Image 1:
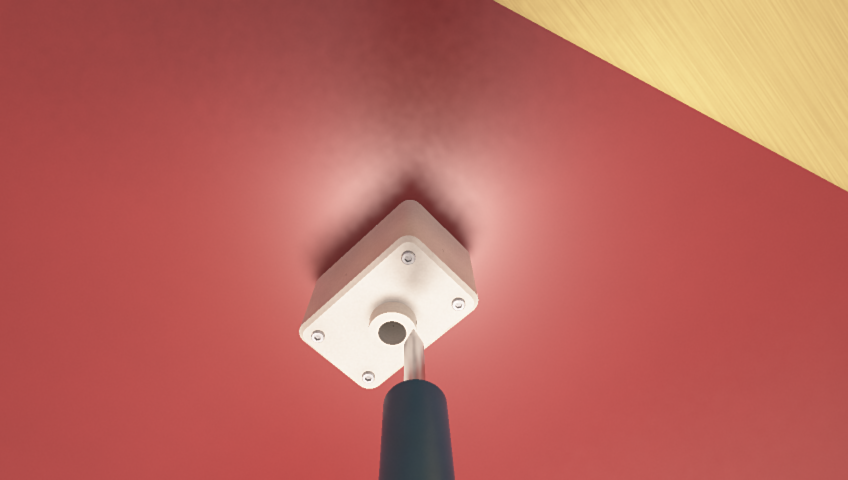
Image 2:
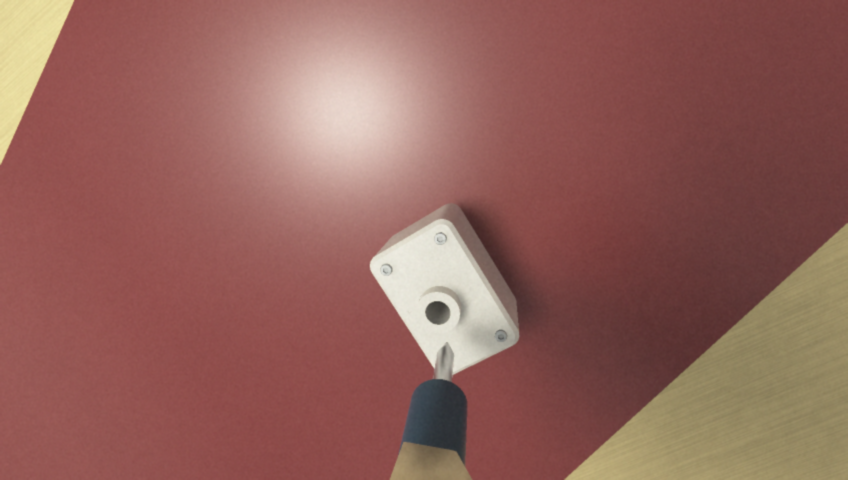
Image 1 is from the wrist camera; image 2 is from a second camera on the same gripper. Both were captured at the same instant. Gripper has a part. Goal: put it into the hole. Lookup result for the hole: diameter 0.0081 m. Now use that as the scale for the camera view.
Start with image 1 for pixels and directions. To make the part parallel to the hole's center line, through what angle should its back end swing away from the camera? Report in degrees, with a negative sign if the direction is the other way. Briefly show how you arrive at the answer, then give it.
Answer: If it were straight, the part would be seen about 33° from end-on
It's seen about 31° from end-on
Its back end leans 33 - 31 = 2° towards the camera, so its leading end points away from the camera
Answer: 2
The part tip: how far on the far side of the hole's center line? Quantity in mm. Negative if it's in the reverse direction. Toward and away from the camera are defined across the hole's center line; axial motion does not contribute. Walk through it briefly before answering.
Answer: Image 1: leading end at [413, 330], hole at [392, 333]
Image 2: leading end at [447, 342], hole at [437, 312]
Let g be the gap along the axis, d the offset away from image 1's camera, and s the offset to the right in image 1
s ≈ 5.9 mm
In image 1 it looks -1.1 mm out along the axis: 0.56 g + 0.83 d - 0.03 s = -1.1
In image 2 it looks 5.5 mm across the axis (right is positive): -1.0 d + 0.02 s = 5.5
Solving: g = 6.3 mm, d = -5.4 mm
Answer: -5.4
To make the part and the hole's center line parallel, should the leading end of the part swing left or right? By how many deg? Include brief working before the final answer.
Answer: Leading end at [413, 330]
30 mm back along its center line: [415, 400]
If it were straight, that would be at [412, 405]
The difference has a component of 2.5 px right
At about 4.49 px/mm, that's 2.5 / 4.49 = 0.6 mm
Its back end leans asin(0.6 / 30) = 1° that way, so its leading end points left
Answer: Right, 1 degree
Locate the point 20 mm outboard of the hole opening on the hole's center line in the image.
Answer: [388, 377]
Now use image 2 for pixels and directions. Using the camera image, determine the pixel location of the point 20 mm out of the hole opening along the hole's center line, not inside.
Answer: [429, 340]
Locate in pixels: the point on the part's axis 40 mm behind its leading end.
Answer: [436, 425]
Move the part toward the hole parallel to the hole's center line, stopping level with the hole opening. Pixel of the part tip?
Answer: [449, 334]
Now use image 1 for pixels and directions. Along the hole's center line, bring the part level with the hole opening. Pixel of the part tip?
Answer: [413, 318]
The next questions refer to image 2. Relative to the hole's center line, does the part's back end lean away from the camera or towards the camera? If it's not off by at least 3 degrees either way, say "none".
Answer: none
